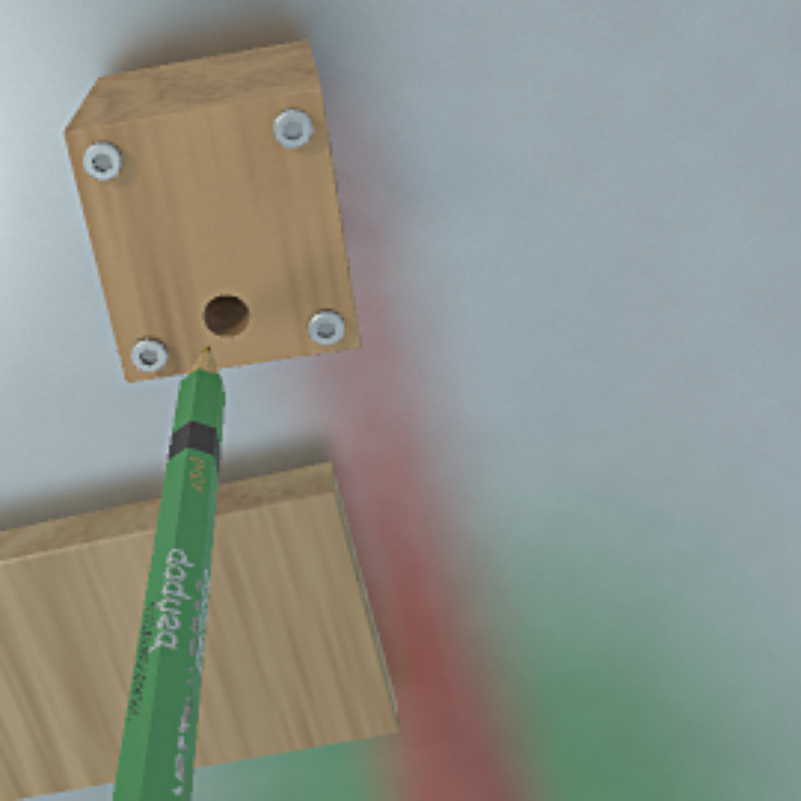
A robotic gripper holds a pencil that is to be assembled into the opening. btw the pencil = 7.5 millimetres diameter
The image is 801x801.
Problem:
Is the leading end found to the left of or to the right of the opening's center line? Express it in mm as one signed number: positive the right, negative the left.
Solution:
-2.8
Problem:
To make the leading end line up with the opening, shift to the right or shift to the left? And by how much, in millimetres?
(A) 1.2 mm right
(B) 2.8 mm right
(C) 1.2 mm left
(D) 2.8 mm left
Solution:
B
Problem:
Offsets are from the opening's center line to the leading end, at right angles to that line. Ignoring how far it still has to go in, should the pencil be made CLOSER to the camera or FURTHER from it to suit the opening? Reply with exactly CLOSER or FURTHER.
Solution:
CLOSER
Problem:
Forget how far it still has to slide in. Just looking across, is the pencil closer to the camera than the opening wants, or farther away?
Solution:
farther away
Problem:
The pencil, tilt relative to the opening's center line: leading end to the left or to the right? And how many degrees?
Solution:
right, 1°
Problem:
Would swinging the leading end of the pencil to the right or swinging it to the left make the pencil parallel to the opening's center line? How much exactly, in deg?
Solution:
left, 1°
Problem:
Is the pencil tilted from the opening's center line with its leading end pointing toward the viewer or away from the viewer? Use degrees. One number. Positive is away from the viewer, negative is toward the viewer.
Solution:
-3
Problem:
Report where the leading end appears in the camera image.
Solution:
(207, 347)
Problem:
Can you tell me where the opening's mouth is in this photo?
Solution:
(226, 316)
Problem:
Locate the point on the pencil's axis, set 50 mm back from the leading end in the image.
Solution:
(180, 567)
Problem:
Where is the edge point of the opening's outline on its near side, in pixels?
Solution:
(228, 295)
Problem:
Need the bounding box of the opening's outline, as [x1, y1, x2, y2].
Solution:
[203, 295, 250, 337]
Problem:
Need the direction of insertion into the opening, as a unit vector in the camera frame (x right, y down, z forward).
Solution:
[0.02, -0.35, 0.94]
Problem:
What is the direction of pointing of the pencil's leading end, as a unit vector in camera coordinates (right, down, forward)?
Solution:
[0.05, -0.40, 0.92]
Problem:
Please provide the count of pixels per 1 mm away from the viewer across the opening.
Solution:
5.3
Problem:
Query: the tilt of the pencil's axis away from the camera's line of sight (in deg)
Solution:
32°
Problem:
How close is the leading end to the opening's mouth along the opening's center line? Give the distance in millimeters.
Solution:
6.0 mm
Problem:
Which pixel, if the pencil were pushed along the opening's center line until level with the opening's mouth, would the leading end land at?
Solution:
(209, 331)
